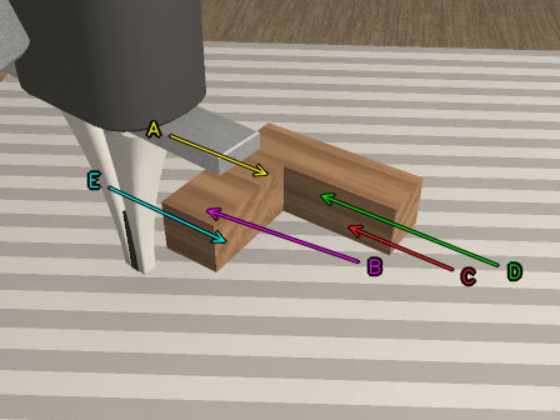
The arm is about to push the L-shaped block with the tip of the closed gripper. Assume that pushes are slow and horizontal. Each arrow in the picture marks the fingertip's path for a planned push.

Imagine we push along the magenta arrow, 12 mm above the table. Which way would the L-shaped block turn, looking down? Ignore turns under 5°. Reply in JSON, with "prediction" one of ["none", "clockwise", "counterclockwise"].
{"prediction": "clockwise"}
